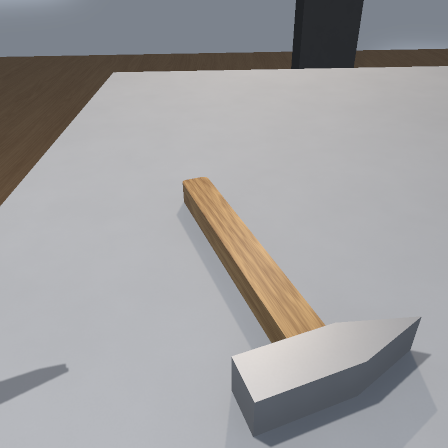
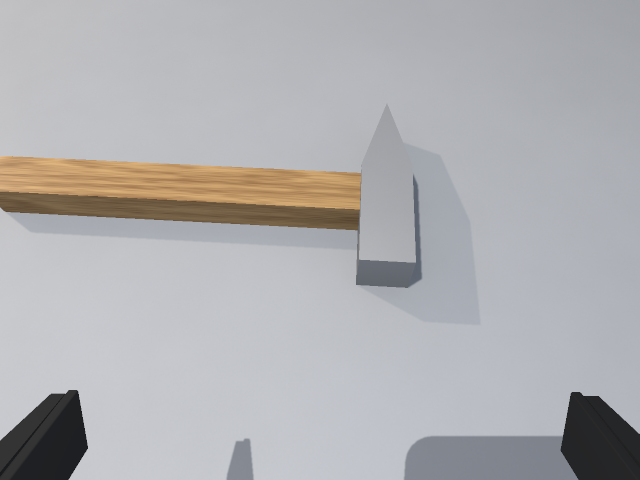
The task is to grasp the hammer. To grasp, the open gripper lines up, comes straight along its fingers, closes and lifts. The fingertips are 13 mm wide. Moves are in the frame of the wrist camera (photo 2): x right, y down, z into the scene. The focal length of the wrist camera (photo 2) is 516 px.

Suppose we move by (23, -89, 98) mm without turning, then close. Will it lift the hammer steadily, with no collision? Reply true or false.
false

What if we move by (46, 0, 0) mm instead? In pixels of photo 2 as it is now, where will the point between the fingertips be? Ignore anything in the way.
(575, 419)

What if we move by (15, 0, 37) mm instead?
(383, 370)
